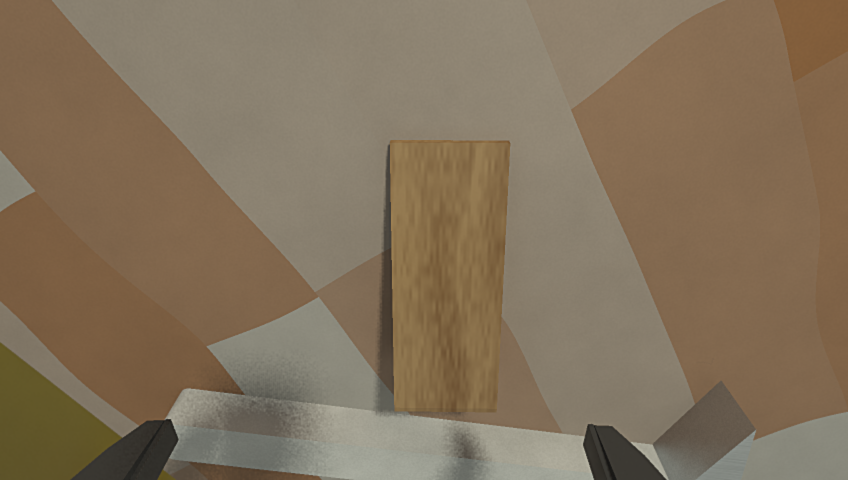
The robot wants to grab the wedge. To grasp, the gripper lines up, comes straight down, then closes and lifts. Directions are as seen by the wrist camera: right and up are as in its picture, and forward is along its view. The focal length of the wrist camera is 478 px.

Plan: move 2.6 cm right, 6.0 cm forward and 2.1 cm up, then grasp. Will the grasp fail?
No
